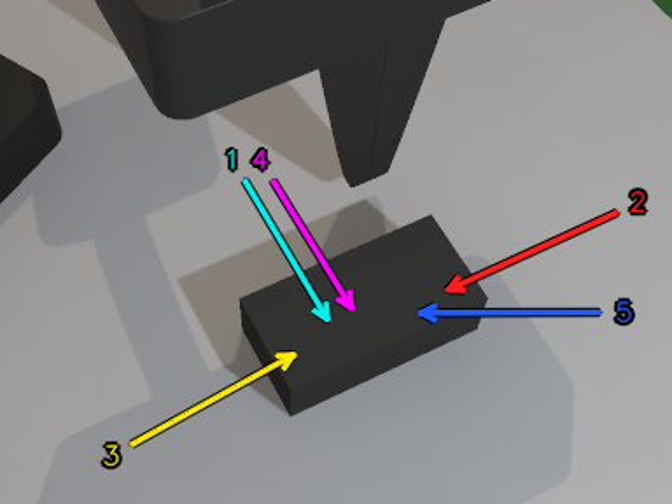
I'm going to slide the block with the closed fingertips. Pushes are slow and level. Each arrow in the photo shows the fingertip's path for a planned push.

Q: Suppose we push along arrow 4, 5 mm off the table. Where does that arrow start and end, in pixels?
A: From [273, 181] to [351, 307]

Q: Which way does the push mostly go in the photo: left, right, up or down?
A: down

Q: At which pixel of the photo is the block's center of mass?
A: [361, 314]

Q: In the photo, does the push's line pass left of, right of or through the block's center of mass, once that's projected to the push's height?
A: Through it

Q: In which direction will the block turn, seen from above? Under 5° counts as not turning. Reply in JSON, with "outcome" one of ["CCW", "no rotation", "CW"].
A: {"outcome": "no rotation"}
